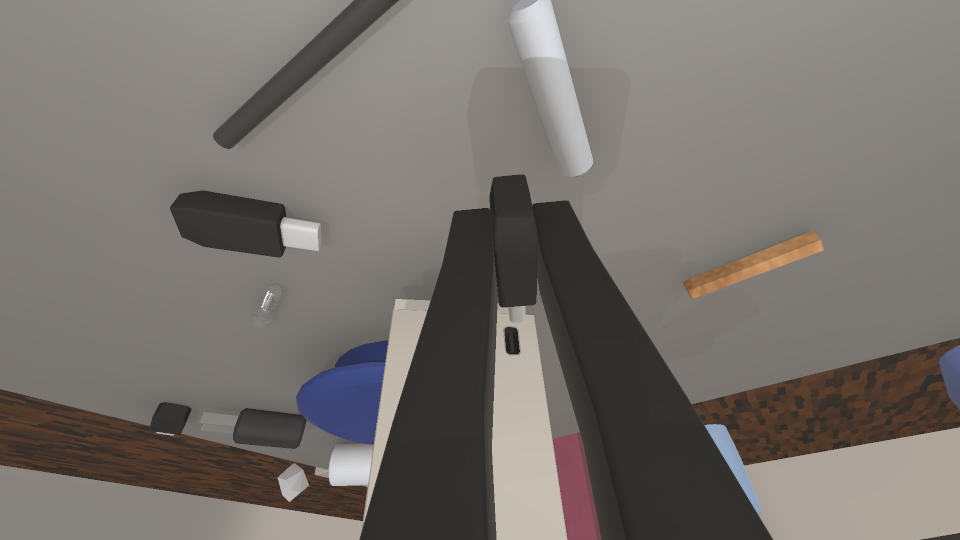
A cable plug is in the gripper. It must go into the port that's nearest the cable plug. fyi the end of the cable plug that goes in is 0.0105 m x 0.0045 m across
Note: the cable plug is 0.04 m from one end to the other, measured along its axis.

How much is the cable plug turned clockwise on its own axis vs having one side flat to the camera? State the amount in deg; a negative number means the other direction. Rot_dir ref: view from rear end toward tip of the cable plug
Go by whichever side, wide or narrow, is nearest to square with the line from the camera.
-3

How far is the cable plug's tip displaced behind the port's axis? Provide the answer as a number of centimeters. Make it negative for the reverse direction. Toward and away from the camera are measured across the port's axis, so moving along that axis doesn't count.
-0.48

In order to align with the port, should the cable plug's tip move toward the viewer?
no

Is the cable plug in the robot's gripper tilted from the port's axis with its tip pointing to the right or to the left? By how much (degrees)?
11° right

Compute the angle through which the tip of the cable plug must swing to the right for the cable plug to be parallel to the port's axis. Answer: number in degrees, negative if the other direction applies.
-11
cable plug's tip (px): [516, 307]
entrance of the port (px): [511, 340]
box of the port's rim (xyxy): [504, 327, 519, 354]
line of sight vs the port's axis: 33°
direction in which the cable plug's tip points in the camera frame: [0.09, 0.66, 0.75]
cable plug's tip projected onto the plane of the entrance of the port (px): [503, 350]
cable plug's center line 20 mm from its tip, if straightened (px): [531, 260]
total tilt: 12°
